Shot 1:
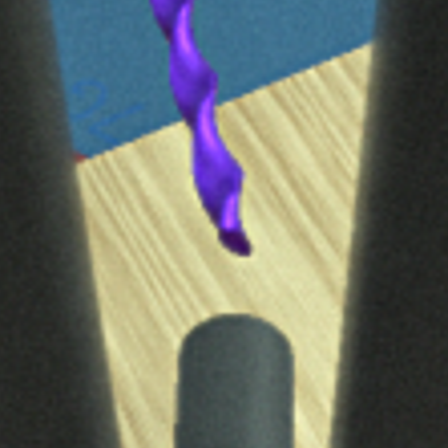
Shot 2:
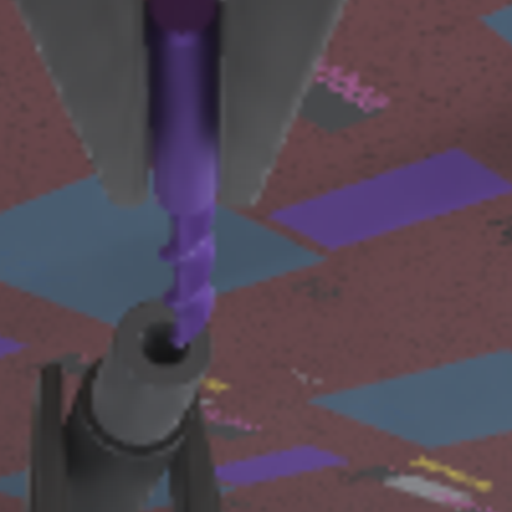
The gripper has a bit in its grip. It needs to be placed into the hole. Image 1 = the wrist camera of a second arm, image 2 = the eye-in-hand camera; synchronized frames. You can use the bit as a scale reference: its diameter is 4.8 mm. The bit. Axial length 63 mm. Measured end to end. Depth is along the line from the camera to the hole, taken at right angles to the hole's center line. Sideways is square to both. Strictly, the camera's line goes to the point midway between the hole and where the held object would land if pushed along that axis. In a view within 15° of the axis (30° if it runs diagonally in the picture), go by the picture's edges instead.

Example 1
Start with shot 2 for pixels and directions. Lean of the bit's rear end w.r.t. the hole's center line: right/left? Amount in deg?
left, 8°
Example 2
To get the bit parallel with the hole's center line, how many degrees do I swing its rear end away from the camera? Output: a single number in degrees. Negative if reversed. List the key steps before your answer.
Leading end at (186, 324)
50 mm back along its center line: (183, 100)
If it were straight, that would be at (332, 32)
The difference has a component of 113.7 px towards the camera
At about 11.97 px/mm, that's 113.7 / 11.97 = 9.5 mm
Its rear end leans asin(9.5 / 50) = 11° that way, so its leading end points away from the camera
Answer: 11
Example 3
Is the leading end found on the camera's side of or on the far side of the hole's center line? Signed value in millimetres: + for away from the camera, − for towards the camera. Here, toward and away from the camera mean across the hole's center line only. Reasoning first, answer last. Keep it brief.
Shot 2: leading end at (186, 324), hole at (164, 343)
Shot 1: leading end at (235, 242), hole at (236, 357)
Let g be the gap along the axis, d the offset away from shot 2's camera, and s the offset to the right in shot 2
s ≈ 1.2 mm
In shot 2 it looks 2.6 mm out along the axis: 0.44 g + 0.9 d - 0.01 s = 2.6
In shot 1 it looks 10.0 mm out along the axis: 0.69 g - 0.62 d + 0.37 s = 10.0
Solving: g = 11.4 mm, d = -2.7 mm
Answer: -2.7
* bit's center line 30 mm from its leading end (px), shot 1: (176, 12)
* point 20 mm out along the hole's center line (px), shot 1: (239, 205)
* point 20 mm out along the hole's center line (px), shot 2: (204, 259)
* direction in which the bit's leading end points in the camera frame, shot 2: [-0.01, 0.28, 0.96]
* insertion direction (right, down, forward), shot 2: [-0.21, 0.39, 0.90]
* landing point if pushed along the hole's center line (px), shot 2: (164, 369)
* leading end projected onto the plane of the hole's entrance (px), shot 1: (232, 332)
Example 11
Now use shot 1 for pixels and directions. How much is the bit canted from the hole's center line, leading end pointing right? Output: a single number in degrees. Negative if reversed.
13
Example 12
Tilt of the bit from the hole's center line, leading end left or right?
right
